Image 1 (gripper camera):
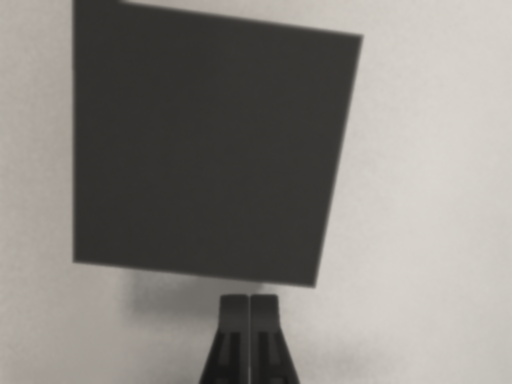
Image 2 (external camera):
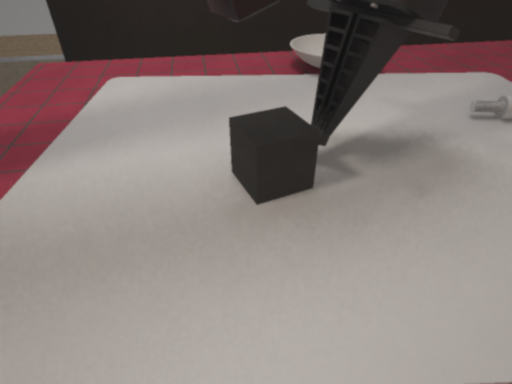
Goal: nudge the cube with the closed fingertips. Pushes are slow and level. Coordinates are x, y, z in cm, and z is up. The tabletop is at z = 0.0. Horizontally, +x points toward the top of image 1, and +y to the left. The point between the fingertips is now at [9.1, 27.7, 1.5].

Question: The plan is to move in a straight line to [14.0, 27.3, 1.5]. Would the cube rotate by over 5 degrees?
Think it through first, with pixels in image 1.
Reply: The push goes from [249, 303] to [263, 135].
In image 1, it goes mostly up.
The center of mass is at [217, 136]. Projected to the push's height, it's at [219, 131].
The push's line passes right of the center of mass.
Pushing up, right of the center of mass, turns it counterclockwise.
Answer: Yes.
